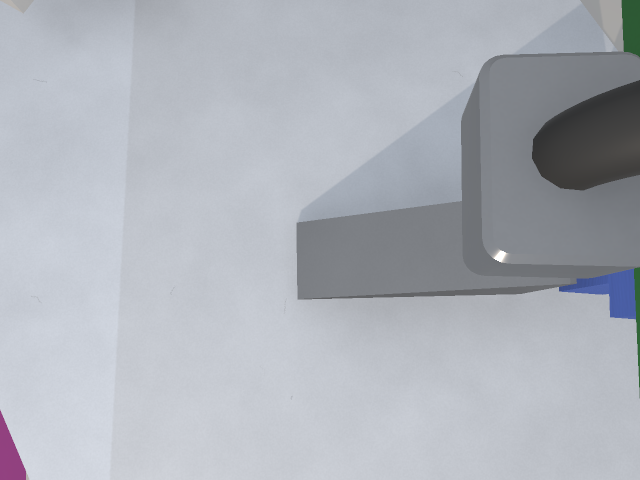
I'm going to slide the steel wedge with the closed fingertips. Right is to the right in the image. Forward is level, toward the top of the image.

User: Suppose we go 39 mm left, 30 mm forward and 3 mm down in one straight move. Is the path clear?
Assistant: No.
